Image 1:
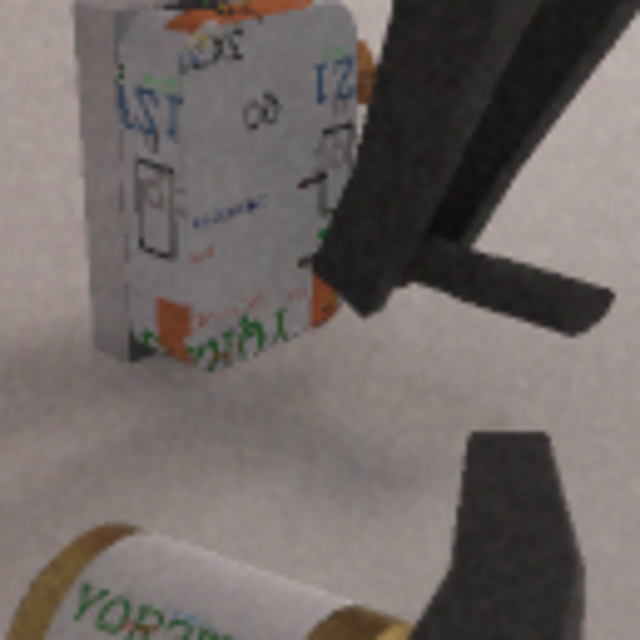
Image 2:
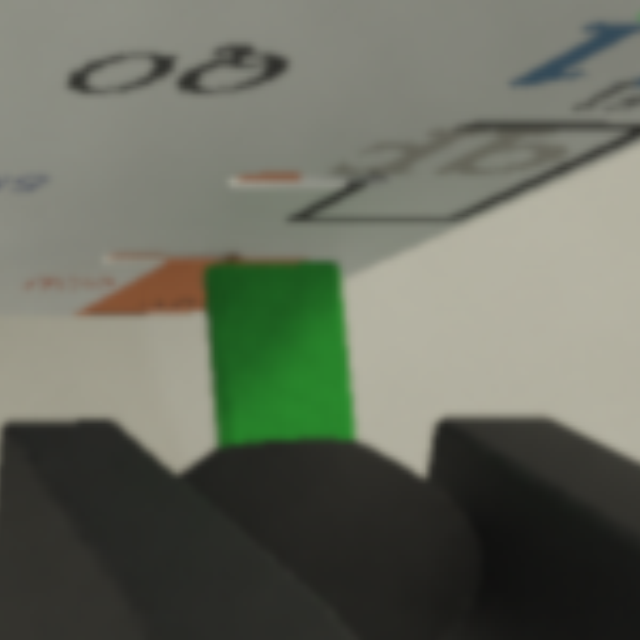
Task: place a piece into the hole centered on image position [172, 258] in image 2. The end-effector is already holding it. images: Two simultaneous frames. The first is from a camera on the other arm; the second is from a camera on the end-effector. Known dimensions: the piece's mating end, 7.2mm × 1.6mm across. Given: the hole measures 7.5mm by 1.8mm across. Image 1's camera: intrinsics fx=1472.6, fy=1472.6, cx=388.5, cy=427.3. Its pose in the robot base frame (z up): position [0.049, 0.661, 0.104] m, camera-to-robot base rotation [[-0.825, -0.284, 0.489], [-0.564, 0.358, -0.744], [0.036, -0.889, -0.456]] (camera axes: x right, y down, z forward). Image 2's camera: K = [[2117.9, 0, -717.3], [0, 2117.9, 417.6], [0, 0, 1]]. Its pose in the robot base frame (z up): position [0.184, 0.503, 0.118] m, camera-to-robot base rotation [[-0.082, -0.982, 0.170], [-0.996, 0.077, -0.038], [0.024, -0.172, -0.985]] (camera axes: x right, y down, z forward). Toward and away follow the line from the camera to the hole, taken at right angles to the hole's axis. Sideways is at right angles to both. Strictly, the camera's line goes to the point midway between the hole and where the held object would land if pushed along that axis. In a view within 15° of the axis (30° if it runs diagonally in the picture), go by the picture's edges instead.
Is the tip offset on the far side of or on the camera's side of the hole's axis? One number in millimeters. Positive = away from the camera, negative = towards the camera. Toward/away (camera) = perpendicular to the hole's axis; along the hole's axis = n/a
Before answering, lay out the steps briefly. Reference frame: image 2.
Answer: Image 2: tip at (271, 264), hole at (172, 258)
Image 1: tip at (328, 230), hole at (311, 259)
Let g be the gap along the axis, d the offset away from image 2's camera, and s the offset to the right in image 2
s ≈ 4.9 mm
In image 2 it looks 0.8 mm out along the axis: 0.97 g + 0.23 d = 0.8
In image 1 it looks -6.2 mm across the axis (down is positive): 0.61 d - 0.79 s = -6.2
Solving: g = 1.7 mm, d = -3.8 mm
=> -3.8
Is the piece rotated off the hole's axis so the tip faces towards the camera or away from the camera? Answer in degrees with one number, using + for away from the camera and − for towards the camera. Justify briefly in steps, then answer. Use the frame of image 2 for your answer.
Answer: Tip at (271, 264)
10 mm back along its center line: (287, 449)
If it were straight, that would be at (287, 449)
The difference has a component of 0.0 px towards the camera
At about 2.7 px/mm, that's 0.0 / 2.7 = 0.0 mm
Its rear end leans asin(0.0 / 10) = 0° that way
=> 0
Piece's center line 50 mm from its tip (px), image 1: (548, 299)
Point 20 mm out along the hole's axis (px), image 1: (393, 286)
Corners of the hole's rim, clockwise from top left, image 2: (101, 262), (114, 254), (245, 254), (230, 262)
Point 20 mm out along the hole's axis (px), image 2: (200, 615)
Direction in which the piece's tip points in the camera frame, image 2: [0.00, -0.99, 0.17]
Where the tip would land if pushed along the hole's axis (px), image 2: (268, 232)
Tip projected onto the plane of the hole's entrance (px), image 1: (321, 228)
